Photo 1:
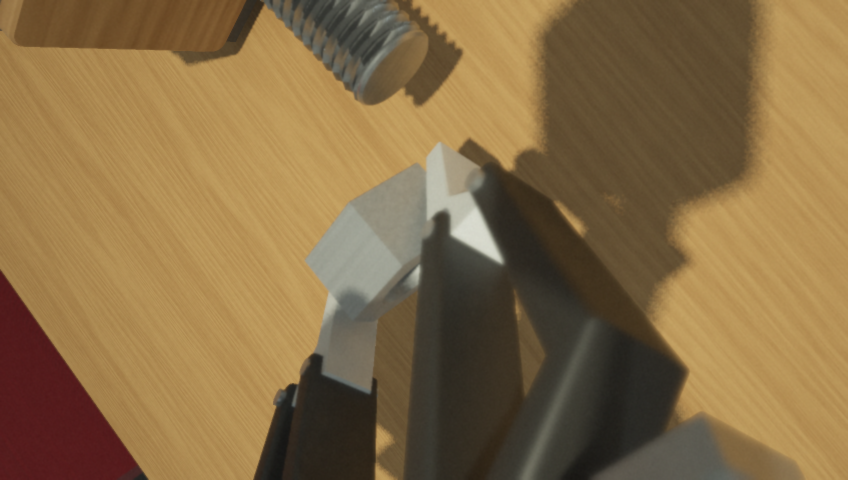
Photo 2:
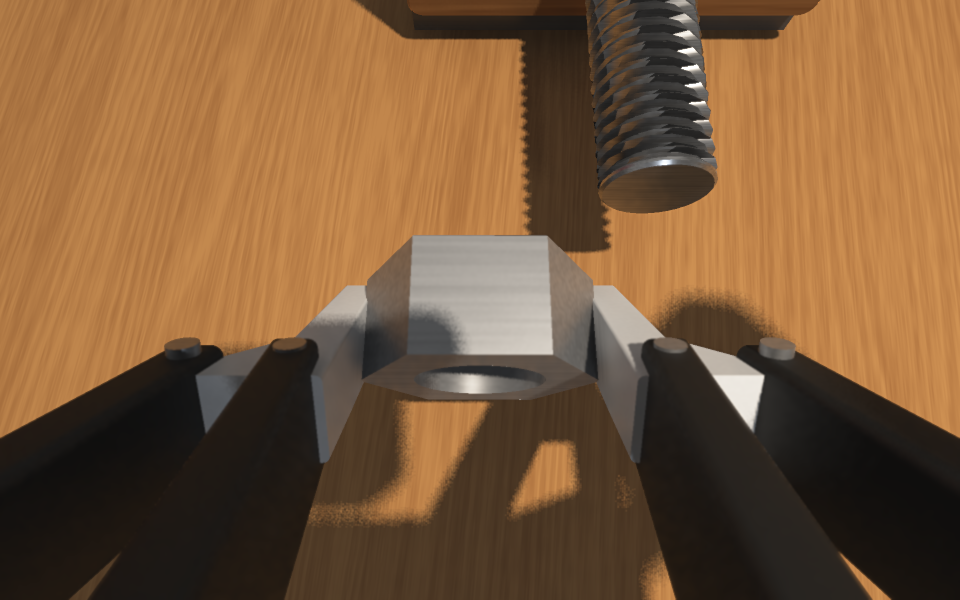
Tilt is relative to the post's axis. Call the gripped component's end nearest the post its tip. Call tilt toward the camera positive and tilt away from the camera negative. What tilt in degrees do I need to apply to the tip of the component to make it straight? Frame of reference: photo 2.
+5°
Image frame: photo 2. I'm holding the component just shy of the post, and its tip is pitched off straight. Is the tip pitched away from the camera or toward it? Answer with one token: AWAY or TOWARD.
AWAY
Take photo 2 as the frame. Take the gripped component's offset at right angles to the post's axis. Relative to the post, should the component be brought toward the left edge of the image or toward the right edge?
It should be brought toward the right edge.
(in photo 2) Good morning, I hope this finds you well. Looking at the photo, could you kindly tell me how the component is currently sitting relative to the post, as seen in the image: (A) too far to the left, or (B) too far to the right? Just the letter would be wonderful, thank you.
A
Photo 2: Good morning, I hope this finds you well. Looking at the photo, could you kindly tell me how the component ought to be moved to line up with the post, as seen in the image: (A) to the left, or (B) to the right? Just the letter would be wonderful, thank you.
B
